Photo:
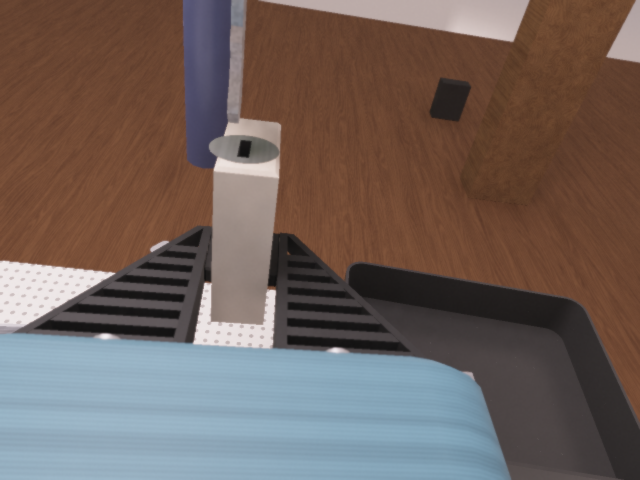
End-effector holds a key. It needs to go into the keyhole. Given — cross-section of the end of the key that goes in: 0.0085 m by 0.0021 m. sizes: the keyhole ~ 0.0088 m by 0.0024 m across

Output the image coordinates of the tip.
(233, 120)
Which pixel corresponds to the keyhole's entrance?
(244, 148)
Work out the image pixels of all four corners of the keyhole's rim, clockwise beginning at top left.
(240, 139), (251, 141), (249, 158), (236, 157)
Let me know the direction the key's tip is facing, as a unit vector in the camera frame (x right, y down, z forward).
[-0.14, 0.82, 0.55]
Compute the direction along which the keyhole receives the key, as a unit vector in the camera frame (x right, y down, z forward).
[-0.14, 0.82, 0.55]
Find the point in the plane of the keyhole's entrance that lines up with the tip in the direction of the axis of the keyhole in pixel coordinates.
(232, 147)
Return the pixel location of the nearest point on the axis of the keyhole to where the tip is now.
(246, 122)
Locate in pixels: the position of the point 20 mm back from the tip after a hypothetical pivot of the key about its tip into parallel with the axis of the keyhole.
(238, 12)
